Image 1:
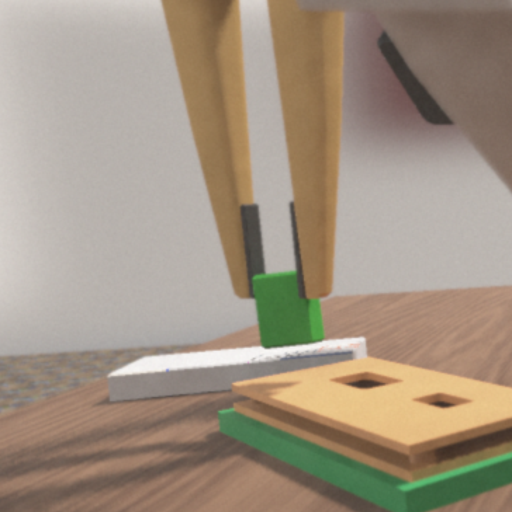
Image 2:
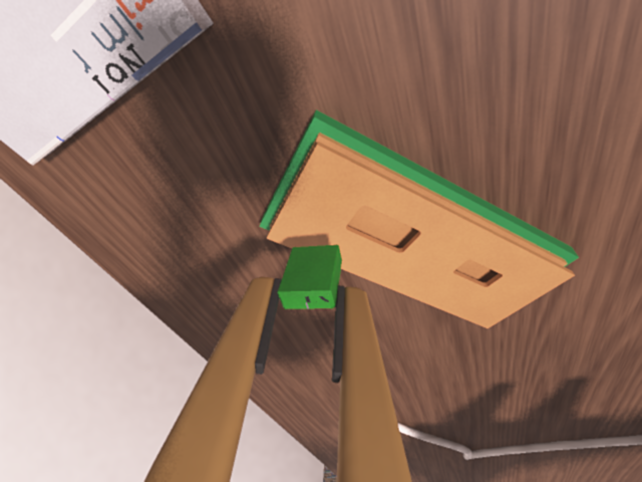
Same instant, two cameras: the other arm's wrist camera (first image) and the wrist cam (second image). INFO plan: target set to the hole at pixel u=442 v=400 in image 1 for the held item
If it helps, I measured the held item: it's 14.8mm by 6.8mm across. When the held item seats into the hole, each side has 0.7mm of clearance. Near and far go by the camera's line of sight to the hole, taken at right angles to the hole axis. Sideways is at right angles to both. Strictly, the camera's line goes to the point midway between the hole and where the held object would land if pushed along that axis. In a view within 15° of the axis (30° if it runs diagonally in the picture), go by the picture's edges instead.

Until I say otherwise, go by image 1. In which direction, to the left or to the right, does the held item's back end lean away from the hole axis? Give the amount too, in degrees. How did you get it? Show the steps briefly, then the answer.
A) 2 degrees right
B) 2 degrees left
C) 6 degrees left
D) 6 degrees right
Leading end at (293,345)
20 mm back along its center line: (284,273)
If it were straight, that would be at (286,273)
The difference has a component of 2.5 px to the left
At about 4.06 px/mm, that's 2.5 / 4.06 = 0.6 mm
Its back end leans asin(0.6 / 20) = 2° that way, so its leading end points to the right
Answer: B
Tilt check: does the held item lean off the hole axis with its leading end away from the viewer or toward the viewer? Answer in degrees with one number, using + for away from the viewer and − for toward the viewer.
-5
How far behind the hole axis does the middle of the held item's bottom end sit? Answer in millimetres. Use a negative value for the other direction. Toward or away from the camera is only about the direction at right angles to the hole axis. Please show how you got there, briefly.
Image 1: leading end at (293,345), hole at (442,400)
Image 2: leading end at (317,252), hole at (477,273)
Let g be the gap along the axis, d the offset away from image 1's camera, and s the offset to the right in image 1
s ≈ -33.6 mm
In image 1 it looks 19.6 mm out along the axis: 0.98 g + 0.22 d + 0.02 s = 19.6
In image 2 it looks -19.0 mm out along the axis: 0.77 g - 0.62 d - 0.11 s = -19.0
Solving: g = 9.7 mm, d = 48.7 mm
Answer: 48.7
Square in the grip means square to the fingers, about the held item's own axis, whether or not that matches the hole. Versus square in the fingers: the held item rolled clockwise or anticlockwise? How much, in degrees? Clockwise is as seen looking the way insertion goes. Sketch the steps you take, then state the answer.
Across its leading end, its midline runs from (270,348) to (317,343)
Square in the fingers, that would run from (275,347) to (312,344)
So it's rolled about 17° anticlockwise
Answer: 17 degrees anticlockwise
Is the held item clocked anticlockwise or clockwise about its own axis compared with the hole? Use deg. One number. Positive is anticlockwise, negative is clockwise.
39
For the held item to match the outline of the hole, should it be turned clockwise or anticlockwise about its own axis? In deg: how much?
39 degrees clockwise
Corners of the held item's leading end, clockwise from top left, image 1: (264,349), (276,346), (322,341), (311,344)
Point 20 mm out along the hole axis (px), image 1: (434,317)
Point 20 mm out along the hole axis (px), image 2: (495,321)
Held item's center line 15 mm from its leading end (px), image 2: (309,287)
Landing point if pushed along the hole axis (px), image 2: (320,231)
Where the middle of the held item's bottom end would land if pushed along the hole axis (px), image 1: (297,380)
